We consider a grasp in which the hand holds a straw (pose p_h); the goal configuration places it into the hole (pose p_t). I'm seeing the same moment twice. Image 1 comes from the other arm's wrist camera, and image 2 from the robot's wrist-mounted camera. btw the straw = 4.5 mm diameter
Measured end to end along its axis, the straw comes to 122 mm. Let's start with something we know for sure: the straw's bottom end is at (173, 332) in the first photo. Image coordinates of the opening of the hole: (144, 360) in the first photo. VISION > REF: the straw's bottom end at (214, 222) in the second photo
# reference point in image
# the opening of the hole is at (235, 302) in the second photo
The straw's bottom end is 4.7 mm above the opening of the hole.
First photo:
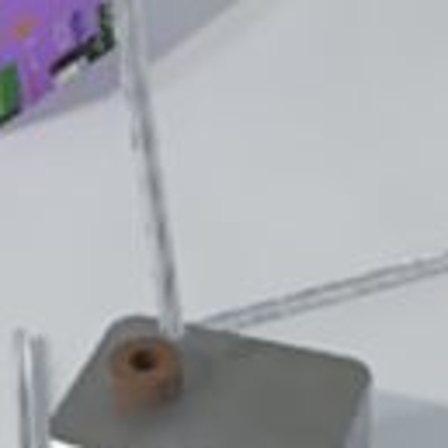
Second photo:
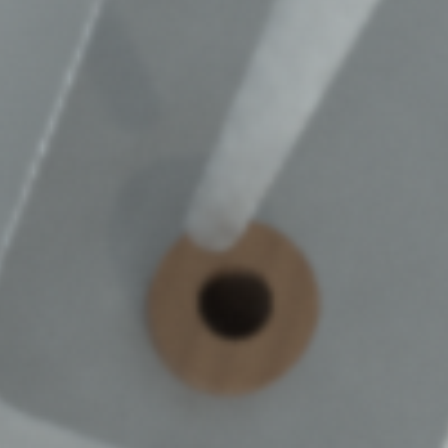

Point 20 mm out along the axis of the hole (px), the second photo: (261, 264)
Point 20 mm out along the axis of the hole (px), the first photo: (134, 275)
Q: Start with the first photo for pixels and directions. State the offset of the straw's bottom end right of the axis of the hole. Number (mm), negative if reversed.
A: 5.8
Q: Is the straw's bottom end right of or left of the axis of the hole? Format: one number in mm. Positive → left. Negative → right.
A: -5.8
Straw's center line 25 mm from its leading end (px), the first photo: (156, 220)
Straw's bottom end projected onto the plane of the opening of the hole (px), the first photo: (175, 351)
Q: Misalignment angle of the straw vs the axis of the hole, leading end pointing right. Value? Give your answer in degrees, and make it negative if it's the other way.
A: 2
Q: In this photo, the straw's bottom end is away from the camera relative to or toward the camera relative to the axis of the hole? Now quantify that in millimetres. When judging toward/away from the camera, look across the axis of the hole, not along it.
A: Away, 1.5 mm
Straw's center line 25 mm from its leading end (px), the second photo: (238, 175)
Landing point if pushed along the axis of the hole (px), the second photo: (209, 232)
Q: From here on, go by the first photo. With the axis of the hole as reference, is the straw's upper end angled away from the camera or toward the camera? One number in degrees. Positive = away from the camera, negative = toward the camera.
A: 1
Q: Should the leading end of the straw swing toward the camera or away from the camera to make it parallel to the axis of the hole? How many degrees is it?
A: Away, 1°
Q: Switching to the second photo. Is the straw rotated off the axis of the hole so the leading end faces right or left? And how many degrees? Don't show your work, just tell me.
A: Right, 1°
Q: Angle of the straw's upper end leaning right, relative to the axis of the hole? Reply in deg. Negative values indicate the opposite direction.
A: -1
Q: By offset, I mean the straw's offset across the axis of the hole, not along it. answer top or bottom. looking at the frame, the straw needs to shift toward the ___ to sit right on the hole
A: bottom
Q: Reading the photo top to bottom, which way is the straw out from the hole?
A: Toward the top
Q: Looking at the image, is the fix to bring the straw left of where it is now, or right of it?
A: The fix is to bring it right.
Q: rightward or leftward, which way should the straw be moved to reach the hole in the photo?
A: rightward
